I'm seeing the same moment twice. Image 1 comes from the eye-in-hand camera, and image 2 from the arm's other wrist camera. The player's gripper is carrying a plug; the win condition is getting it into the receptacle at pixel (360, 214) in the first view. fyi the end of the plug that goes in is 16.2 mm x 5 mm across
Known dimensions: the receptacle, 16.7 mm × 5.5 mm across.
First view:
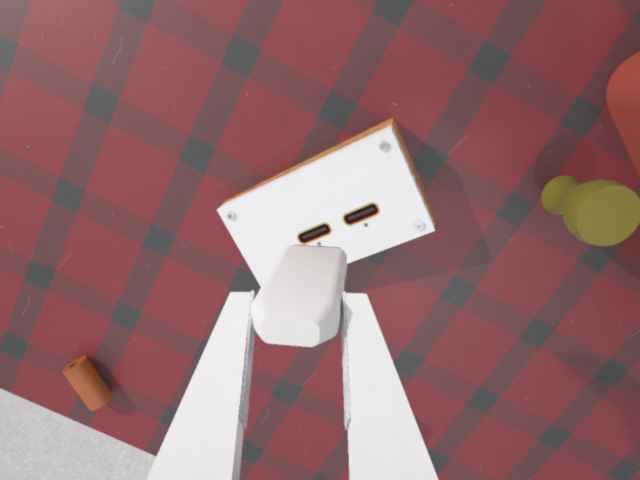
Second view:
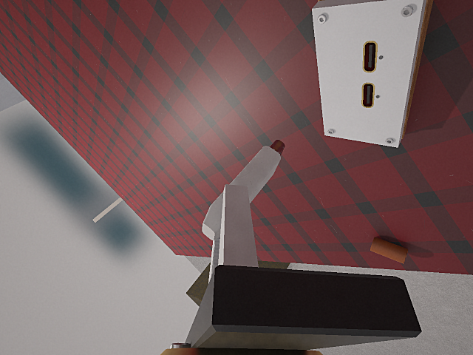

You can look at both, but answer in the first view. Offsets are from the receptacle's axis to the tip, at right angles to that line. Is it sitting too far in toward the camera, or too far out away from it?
Too far in toward the camera
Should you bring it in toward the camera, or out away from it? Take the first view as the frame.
Out away from it
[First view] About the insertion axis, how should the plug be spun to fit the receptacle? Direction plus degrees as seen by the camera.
CCW 27°
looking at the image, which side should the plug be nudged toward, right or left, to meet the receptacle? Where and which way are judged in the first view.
right
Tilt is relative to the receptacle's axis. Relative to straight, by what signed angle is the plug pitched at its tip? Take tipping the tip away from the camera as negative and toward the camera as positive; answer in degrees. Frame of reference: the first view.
-5°
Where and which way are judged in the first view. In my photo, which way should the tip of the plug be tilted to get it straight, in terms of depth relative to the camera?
Toward the camera
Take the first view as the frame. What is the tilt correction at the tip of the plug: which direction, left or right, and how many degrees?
Right, 2°
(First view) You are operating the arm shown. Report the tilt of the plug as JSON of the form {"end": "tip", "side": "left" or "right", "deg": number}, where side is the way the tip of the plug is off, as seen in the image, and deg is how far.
{"end": "tip", "side": "left", "deg": 2}
